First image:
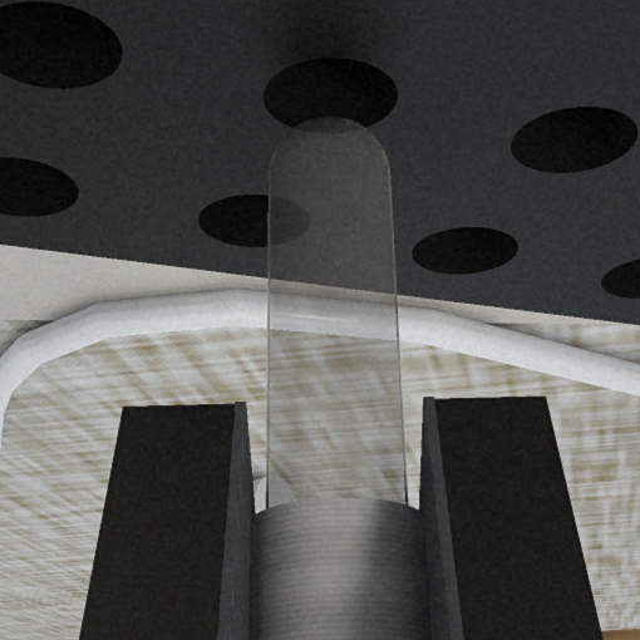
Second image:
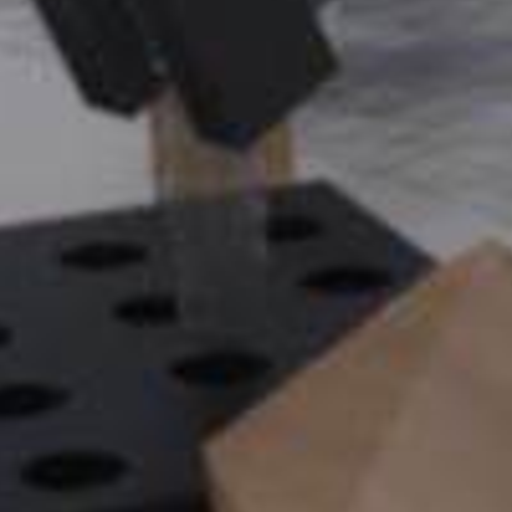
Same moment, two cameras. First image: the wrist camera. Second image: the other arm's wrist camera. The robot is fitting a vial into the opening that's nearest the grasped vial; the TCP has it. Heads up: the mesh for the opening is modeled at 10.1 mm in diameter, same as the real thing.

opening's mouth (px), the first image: [330, 97]
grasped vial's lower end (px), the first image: [328, 126]
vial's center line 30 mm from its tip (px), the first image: [337, 542]
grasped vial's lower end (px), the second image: [225, 346]
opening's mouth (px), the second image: [219, 368]
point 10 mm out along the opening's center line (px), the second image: [214, 270]
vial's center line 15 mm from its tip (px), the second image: [216, 198]
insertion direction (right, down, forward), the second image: [0.05, 0.98, 0.21]
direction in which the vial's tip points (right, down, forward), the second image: [0.05, 0.98, 0.21]
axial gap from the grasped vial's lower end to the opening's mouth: 2.1 mm
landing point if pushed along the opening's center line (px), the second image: [226, 366]
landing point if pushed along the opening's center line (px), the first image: [327, 103]
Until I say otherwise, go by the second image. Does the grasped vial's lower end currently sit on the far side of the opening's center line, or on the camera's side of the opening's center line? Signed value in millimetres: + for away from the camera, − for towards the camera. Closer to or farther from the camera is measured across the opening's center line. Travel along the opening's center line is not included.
0.3
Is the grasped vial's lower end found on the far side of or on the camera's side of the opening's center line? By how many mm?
far side, 0.3 mm
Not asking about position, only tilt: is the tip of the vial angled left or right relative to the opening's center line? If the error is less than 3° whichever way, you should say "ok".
ok
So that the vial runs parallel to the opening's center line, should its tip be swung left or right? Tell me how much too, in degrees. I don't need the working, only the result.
left, 0.2°
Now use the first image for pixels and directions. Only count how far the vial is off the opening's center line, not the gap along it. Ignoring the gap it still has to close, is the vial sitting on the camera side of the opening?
No
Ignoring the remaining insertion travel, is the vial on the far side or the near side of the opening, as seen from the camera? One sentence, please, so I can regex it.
It is on the far side.
